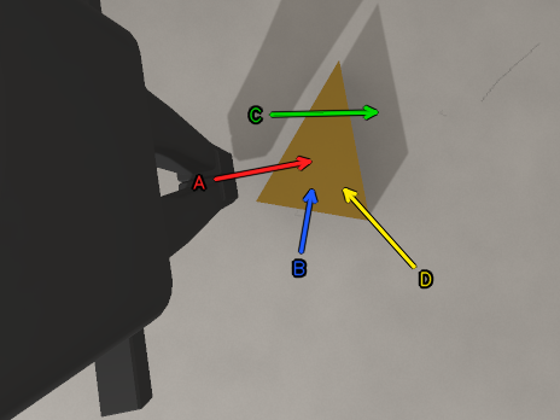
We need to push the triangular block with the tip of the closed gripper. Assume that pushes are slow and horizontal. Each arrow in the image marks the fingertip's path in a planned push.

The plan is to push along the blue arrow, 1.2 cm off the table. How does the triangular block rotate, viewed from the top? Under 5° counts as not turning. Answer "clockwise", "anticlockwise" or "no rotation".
no rotation
